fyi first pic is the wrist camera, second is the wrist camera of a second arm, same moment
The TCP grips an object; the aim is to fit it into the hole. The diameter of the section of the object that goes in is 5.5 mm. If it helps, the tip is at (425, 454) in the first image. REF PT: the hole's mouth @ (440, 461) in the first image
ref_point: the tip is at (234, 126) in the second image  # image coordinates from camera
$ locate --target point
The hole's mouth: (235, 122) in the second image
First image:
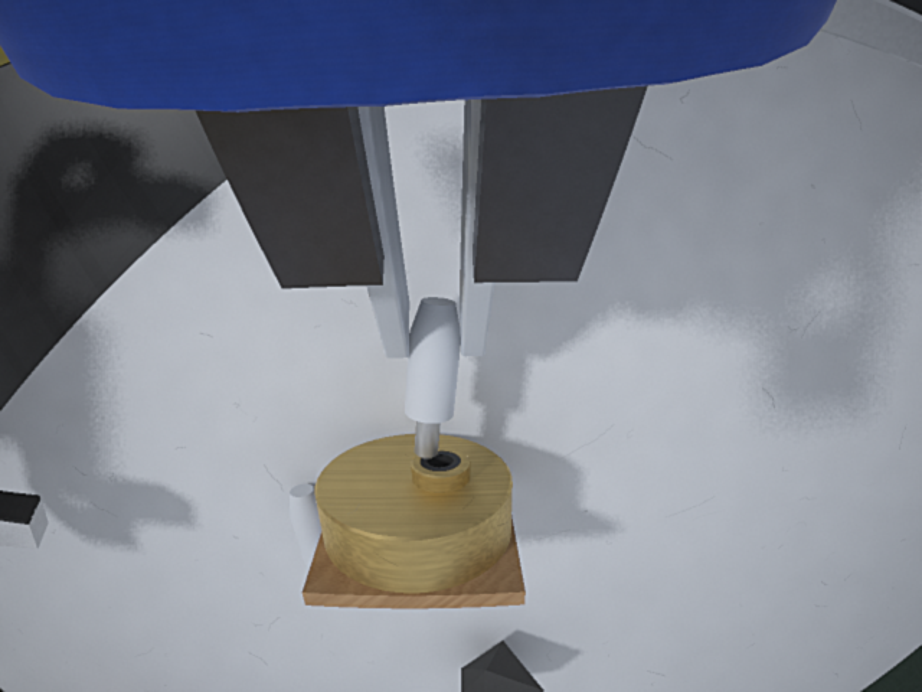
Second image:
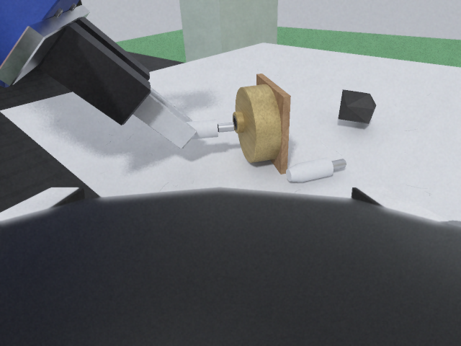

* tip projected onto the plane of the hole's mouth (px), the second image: (236, 126)
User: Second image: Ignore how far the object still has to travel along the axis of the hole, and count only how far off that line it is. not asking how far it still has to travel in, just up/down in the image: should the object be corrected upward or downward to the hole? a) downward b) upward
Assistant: b
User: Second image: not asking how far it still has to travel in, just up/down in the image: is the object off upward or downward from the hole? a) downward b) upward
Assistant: a
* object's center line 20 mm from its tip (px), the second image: (202, 129)
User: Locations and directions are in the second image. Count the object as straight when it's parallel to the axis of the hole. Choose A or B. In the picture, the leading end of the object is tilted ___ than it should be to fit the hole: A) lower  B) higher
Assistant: A
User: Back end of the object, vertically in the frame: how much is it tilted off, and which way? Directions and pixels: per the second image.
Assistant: 2.9°, up
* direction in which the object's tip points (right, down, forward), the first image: [-0.09, 0.95, 0.30]
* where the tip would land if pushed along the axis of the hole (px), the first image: (426, 458)
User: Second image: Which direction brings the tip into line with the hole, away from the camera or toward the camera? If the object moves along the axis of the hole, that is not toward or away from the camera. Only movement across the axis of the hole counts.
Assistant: away
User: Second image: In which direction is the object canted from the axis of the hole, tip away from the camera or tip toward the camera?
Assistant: toward
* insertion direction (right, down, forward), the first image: [0.03, 0.96, 0.30]
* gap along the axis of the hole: 0.0011 m
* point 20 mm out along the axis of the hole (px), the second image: (203, 127)
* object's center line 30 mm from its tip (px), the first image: (435, 330)
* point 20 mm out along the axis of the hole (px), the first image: (436, 380)
